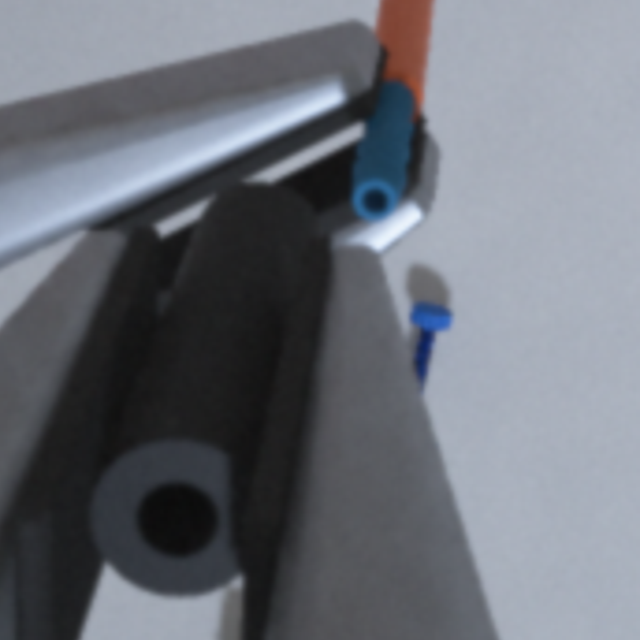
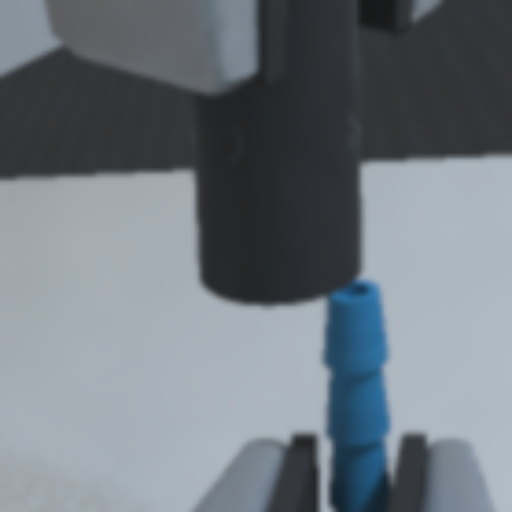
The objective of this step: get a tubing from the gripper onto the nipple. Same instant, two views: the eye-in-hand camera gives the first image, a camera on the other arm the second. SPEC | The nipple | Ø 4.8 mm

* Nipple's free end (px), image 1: (375, 201)
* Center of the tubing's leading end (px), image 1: (259, 239)
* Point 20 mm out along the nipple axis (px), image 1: (356, 319)
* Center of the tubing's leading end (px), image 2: (282, 273)
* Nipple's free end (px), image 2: (353, 290)
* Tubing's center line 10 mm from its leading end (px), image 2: (276, 127)
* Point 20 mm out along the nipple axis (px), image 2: (345, 17)
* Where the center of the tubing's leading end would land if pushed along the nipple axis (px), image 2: (284, 345)
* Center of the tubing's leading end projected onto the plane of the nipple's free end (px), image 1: (267, 212)
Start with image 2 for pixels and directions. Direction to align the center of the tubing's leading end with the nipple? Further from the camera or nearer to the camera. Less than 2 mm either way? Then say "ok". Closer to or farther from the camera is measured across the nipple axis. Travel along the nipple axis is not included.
Further
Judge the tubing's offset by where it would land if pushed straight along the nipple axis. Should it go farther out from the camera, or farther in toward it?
Farther out from the camera, 8.0 mm.
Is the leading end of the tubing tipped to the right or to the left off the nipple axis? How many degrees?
0 degrees
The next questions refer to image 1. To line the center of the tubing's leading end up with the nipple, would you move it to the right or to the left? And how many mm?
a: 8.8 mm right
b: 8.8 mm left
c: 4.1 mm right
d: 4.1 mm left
a
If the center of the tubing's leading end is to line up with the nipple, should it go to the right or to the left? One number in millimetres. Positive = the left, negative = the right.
-8.8
